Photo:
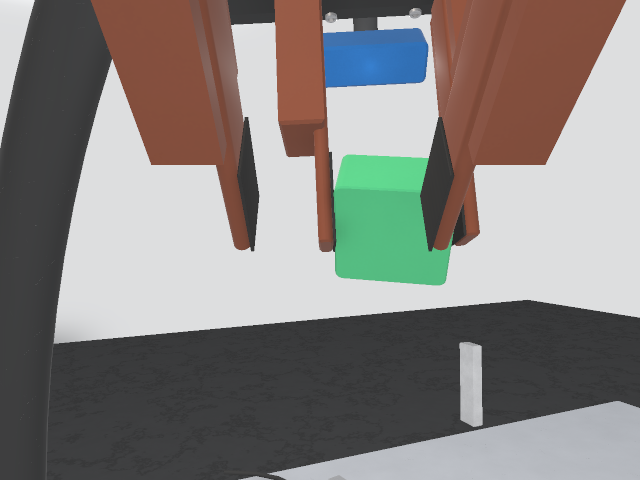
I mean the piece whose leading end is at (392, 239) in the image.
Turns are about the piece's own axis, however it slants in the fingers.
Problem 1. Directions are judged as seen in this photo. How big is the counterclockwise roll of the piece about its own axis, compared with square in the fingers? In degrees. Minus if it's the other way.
-1

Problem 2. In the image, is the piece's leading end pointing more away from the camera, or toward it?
Toward

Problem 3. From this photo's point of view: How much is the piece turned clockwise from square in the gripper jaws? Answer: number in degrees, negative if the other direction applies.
1
